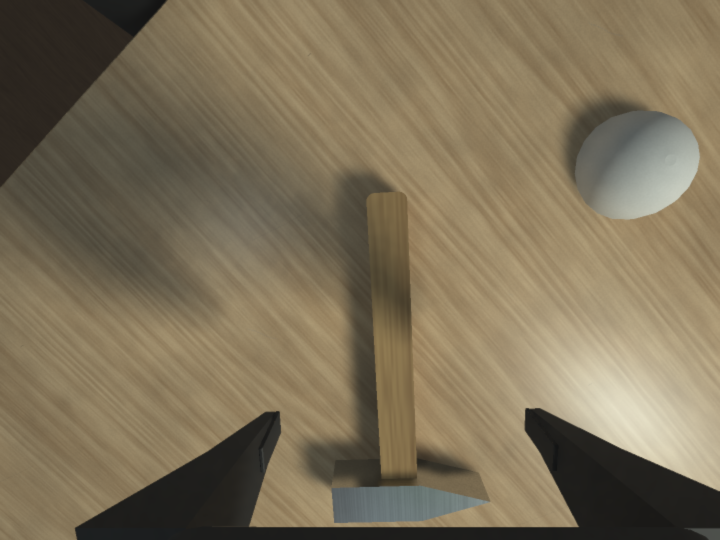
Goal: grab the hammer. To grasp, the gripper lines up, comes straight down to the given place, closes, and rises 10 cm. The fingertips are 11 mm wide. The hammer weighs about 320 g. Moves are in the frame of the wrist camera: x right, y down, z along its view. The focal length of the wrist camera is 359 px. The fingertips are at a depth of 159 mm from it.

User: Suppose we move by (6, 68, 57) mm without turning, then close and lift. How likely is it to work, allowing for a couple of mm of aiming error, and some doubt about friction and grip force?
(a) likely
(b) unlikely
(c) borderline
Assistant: a
